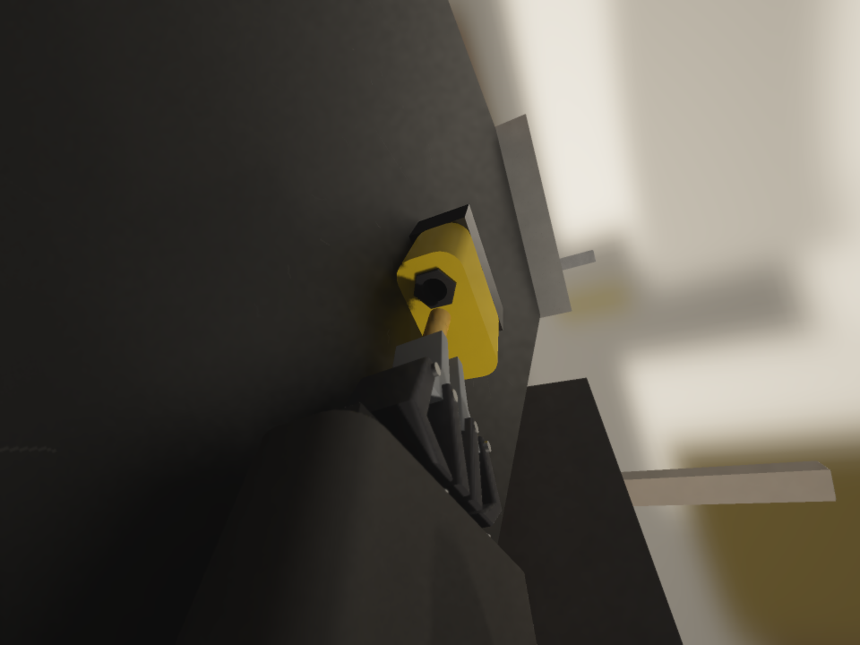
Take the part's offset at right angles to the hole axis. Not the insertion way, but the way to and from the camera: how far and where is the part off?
7 mm too far from the camera
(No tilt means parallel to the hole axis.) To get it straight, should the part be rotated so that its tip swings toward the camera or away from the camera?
Away from the camera
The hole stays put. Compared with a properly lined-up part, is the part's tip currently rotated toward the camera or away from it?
The tip is rotated 11° toward the camera.
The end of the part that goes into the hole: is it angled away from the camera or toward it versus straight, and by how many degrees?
Toward the camera, 11°
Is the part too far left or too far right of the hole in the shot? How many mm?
Right, 7 mm
